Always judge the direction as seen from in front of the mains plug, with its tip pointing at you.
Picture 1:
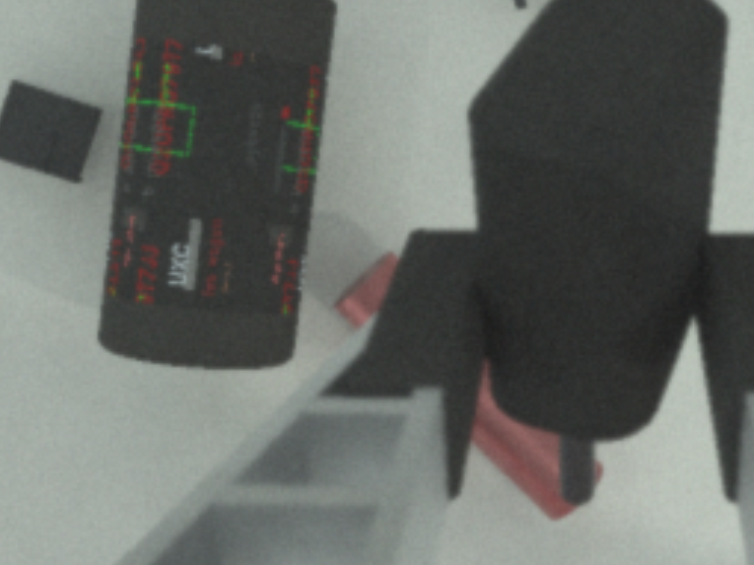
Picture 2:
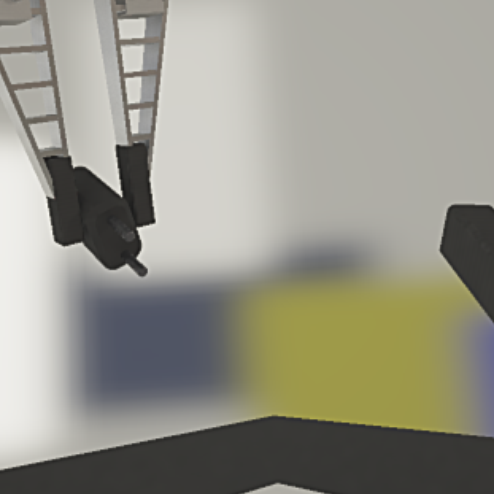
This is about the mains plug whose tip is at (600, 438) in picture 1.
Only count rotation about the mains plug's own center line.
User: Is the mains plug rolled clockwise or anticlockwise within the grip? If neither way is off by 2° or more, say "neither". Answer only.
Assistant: anticlockwise

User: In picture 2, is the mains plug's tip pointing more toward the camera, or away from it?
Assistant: toward
